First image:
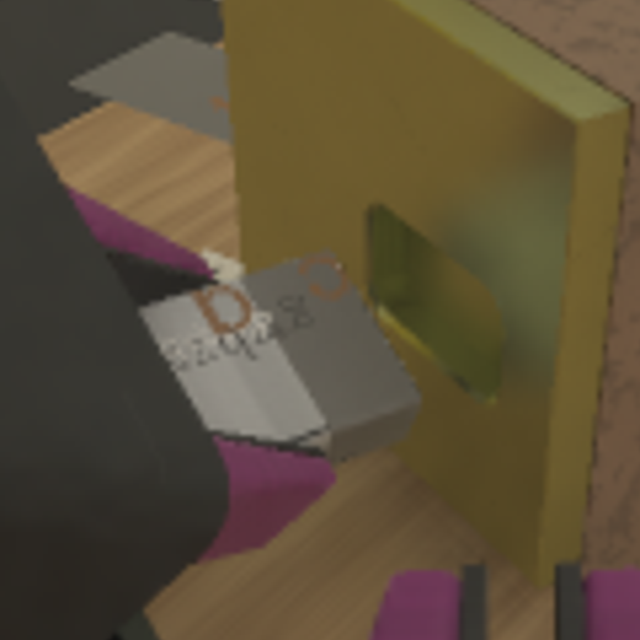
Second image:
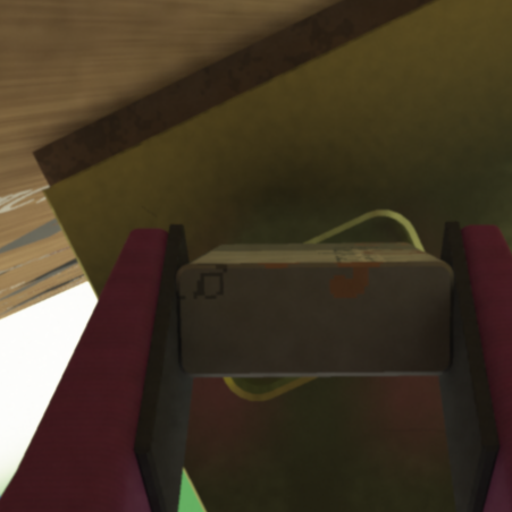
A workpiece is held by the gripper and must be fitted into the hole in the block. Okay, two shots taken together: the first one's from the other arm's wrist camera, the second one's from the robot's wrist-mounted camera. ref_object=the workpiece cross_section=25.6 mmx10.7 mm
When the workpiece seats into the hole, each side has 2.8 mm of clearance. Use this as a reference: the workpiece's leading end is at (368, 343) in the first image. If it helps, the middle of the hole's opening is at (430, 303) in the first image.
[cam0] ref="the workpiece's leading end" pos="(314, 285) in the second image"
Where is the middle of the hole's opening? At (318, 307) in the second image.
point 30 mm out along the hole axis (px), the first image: (235, 370)
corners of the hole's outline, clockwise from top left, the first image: (367, 197), (500, 303), (494, 411), (368, 302)
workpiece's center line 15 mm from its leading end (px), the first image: (271, 377)
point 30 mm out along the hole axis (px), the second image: (320, 343)
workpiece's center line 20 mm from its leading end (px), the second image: (314, 304)
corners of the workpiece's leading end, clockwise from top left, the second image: (217, 247), (412, 245), (411, 322), (218, 324)
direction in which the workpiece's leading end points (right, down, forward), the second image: [0.01, -0.13, 0.99]
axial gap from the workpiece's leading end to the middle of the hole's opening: 9 mm
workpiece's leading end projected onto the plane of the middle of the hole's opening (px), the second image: (314, 278)
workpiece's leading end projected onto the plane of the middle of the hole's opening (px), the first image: (425, 324)

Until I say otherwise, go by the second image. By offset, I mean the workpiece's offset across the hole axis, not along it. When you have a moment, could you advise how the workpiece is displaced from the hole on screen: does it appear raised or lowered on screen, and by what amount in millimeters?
Raised, 4 mm

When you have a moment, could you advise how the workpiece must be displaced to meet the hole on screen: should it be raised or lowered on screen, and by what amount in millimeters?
Lowered, 4 mm

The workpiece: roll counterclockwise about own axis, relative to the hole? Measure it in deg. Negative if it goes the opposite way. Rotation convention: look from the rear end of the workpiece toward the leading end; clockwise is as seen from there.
-25
